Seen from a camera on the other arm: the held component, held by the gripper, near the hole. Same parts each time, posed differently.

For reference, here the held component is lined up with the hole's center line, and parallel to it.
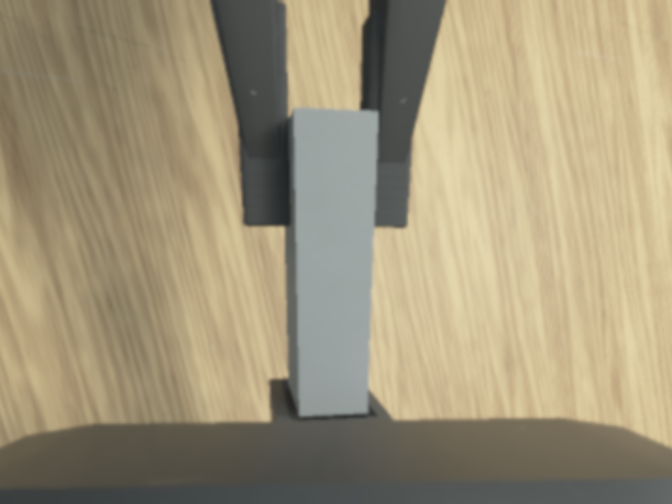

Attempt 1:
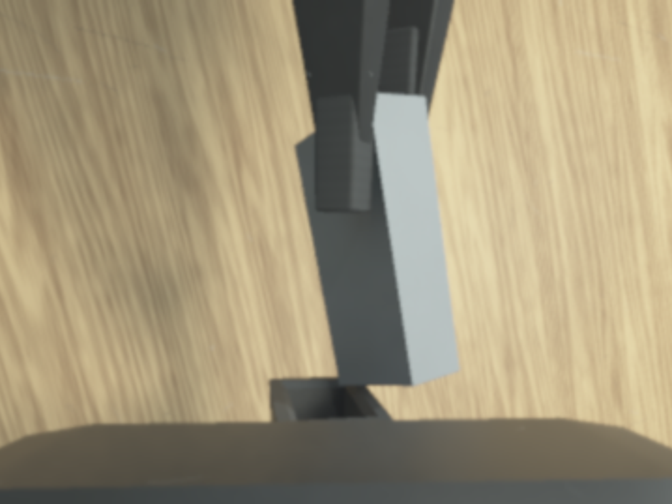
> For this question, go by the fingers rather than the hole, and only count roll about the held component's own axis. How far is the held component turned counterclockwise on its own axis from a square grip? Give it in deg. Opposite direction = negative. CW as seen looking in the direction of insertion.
-27.7
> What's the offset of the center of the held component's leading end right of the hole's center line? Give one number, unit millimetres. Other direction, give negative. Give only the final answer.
+19.3
